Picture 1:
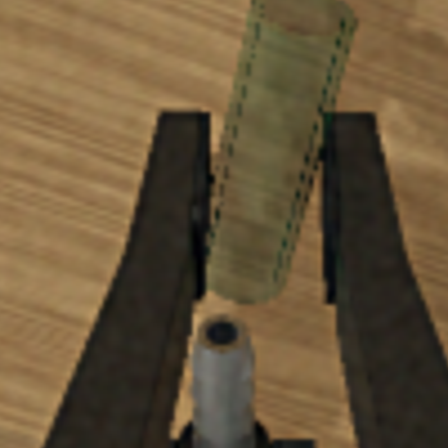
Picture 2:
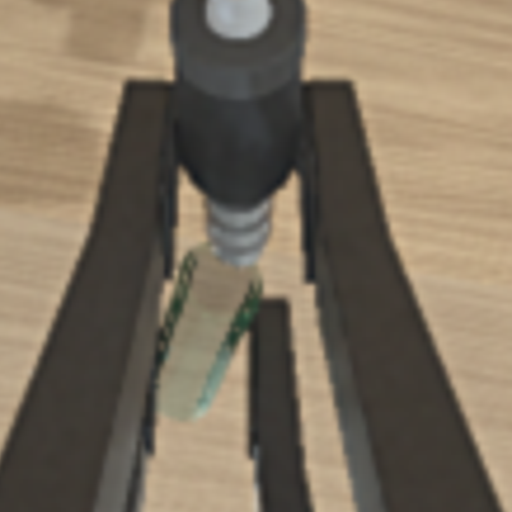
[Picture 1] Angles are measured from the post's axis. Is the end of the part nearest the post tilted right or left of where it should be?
left
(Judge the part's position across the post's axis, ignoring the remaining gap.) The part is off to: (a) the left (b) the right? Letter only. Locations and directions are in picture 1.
b
